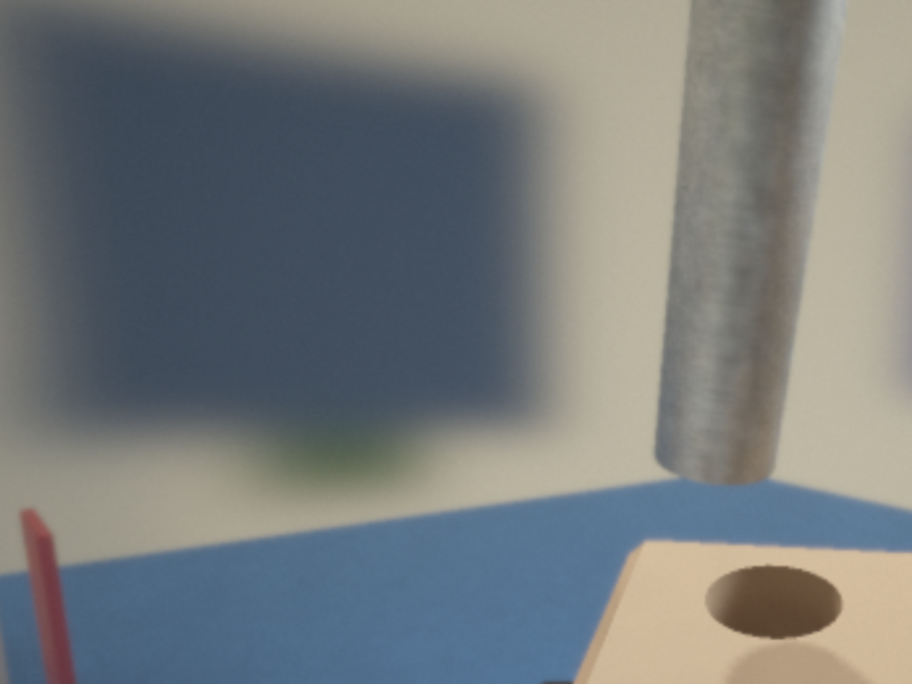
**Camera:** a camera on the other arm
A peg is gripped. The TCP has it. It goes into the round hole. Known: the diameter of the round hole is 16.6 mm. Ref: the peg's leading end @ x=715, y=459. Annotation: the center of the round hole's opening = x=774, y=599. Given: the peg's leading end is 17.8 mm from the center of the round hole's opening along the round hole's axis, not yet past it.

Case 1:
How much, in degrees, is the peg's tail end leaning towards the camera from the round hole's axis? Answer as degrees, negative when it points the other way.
1
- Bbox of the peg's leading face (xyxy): [654, 435, 775, 485]
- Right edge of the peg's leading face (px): x=775, y=466
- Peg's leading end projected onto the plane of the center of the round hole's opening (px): x=714, y=597
